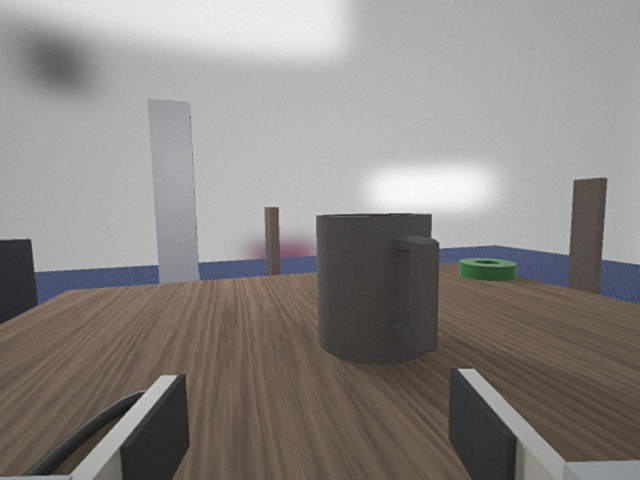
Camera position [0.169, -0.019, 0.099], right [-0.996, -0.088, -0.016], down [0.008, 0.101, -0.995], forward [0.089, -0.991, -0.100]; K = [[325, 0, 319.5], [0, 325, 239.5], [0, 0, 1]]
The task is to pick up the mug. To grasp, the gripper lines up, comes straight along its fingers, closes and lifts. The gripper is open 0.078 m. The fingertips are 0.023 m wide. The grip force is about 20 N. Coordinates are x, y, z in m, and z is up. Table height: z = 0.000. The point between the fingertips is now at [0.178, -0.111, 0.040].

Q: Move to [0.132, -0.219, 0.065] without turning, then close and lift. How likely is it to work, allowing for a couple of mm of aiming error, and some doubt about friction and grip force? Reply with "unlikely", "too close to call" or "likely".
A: likely

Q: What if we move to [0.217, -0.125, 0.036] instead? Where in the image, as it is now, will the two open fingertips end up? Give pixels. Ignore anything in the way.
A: [102, 391] and [323, 386]
